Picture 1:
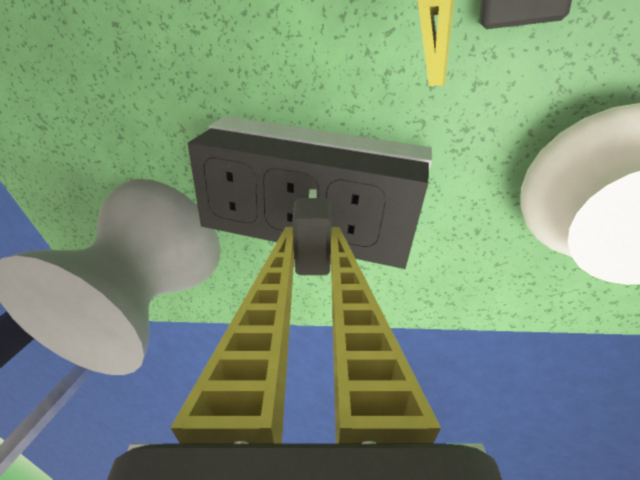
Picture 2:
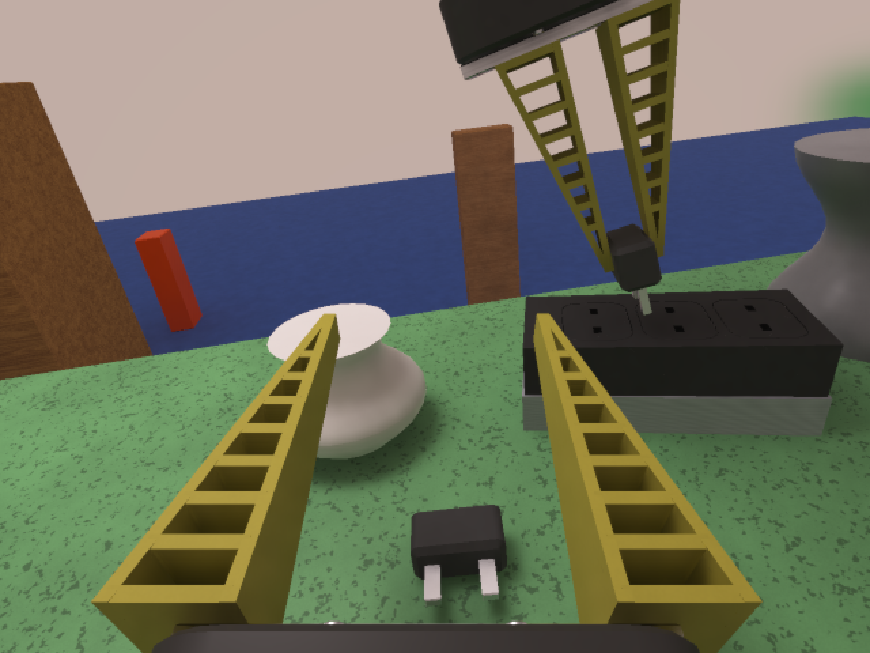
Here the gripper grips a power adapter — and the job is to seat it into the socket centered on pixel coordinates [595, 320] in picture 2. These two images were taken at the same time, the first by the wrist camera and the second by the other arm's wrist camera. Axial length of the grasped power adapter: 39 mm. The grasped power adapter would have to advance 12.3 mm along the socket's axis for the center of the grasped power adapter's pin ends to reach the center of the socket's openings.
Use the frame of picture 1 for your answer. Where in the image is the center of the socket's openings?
[353, 214]
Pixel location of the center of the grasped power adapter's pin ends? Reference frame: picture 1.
[313, 209]
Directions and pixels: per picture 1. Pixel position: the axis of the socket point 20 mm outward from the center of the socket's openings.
[346, 232]
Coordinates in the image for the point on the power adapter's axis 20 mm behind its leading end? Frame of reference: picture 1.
[312, 229]
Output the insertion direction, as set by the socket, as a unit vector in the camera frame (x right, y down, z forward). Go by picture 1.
[0.25, -0.56, 0.79]
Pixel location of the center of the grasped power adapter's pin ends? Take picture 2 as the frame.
[641, 304]
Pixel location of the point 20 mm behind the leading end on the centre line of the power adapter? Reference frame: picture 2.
[633, 269]
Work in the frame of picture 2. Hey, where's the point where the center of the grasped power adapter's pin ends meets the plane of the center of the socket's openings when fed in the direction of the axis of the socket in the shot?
[640, 325]
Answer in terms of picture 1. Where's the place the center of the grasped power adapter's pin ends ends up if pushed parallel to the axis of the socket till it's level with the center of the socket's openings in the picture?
[318, 199]
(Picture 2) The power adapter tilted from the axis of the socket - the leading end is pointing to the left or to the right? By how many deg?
15 degrees right
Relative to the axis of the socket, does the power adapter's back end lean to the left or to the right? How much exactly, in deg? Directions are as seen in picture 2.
15 degrees left
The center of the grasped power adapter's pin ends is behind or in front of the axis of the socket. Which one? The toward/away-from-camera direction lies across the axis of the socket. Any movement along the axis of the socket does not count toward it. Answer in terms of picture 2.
In front
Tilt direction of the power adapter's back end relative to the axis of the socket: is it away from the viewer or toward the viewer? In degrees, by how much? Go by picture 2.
1 degree away
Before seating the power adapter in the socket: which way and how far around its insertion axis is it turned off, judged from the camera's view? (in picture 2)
counterclockwise 3°
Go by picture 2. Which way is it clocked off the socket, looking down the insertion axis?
Counterclockwise
